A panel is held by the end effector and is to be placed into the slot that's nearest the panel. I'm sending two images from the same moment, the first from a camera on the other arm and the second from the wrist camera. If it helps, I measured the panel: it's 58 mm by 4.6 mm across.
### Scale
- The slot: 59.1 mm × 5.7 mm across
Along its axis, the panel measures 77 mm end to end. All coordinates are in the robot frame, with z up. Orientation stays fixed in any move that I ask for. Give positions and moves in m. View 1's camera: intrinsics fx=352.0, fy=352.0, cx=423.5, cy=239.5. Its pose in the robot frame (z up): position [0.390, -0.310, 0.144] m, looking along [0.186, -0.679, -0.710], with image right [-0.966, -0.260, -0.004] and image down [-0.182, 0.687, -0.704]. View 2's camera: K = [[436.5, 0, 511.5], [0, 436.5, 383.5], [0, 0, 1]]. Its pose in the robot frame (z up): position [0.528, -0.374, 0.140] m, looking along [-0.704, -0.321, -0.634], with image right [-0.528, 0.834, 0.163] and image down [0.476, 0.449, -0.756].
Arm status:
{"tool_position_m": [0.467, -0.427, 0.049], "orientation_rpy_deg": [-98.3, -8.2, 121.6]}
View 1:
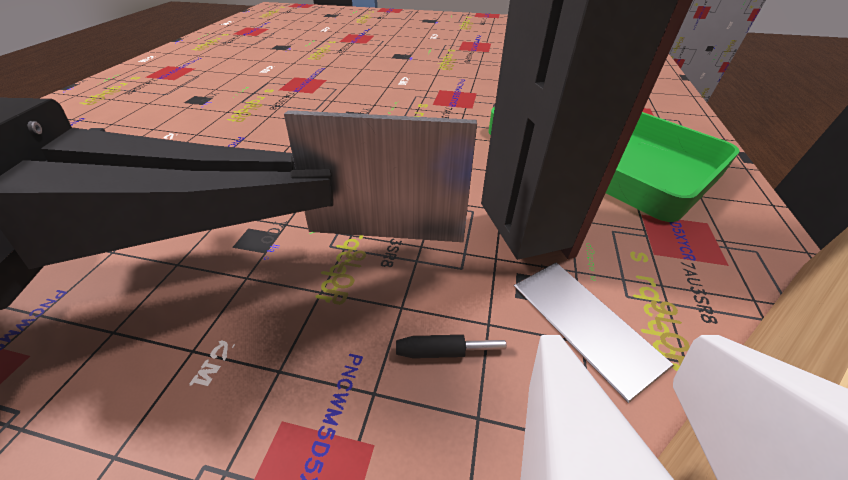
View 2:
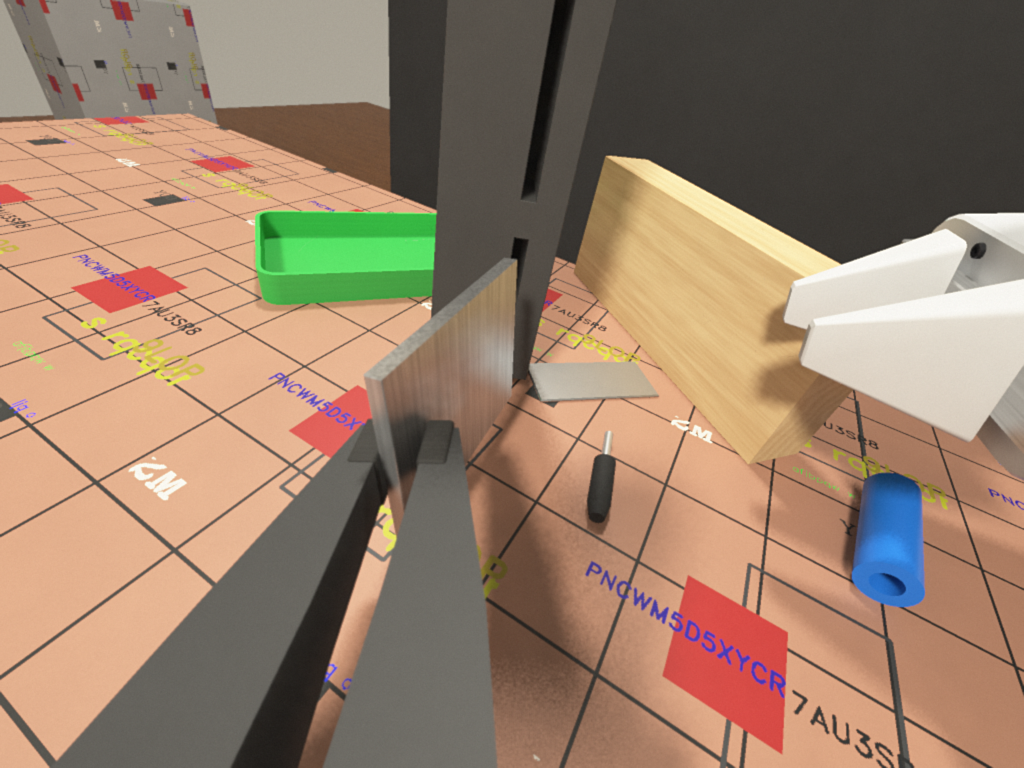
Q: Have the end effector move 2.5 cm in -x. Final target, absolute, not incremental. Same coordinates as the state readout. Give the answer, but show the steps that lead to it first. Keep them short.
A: Now at [0.467, -0.427, 0.049]
Move by [-0.025, 0.000, 0.000]
x: 0.467 - 0.025 = 0.442
y: -0.427 + 0.000 = -0.427
z: 0.049 + 0.000 = 0.049
=> [0.442, -0.427, 0.049]
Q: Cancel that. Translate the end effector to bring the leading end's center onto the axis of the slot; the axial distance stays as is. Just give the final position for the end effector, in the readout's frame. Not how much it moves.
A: [0.467, -0.427, 0.047]
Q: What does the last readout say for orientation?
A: [-98.3, -8.2, 121.6]
